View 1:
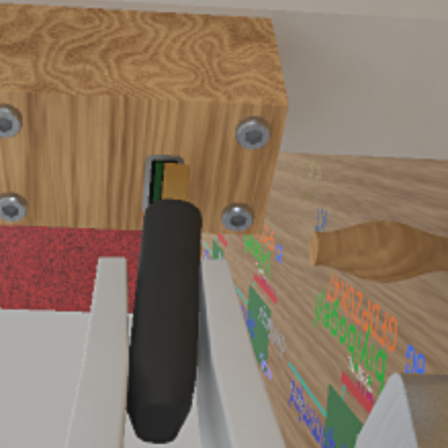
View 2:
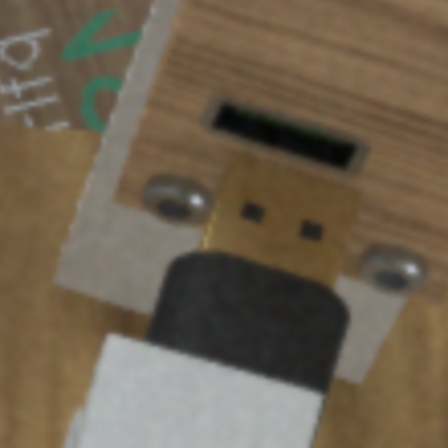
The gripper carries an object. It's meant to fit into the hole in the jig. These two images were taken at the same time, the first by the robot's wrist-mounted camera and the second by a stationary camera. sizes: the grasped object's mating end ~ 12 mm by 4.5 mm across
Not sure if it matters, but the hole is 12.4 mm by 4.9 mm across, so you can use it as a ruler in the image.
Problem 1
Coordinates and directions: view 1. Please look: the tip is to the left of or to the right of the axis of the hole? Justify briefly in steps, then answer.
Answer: Tip at [174, 188], hole at [162, 185]
Gap along the axis ≈ 3.1 mm
Pushed straight in, it lands at [174, 177]
Its miss has a component of 11.9 px right
Scale that way ≈ 5.31 px/mm
Offset = 11.9 / 5.31 = 2.2 mm
Answer: Right

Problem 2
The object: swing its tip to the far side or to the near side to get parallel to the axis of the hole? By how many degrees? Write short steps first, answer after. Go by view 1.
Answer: If it were straight, the object would be seen about 41° from end-on
It's seen about 40° from end-on
Its rear end leans 41 - 40 = 1° to the near side, so its tip points to the far side
Answer: Near side, 1°
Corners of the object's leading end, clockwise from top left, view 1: [164, 161], [189, 163], [183, 213], [160, 211]
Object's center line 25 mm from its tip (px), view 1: [167, 285]
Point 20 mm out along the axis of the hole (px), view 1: [164, 260]
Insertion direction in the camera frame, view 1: [-0.01, -0.73, 0.69]
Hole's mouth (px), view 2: [284, 136]
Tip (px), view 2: [292, 182]
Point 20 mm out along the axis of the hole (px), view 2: [221, 327]
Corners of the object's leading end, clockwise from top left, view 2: [232, 148], [364, 190], [352, 216], [220, 175]
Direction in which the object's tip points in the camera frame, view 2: [0.35, -0.84, 0.41]
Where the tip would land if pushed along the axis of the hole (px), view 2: [301, 154]
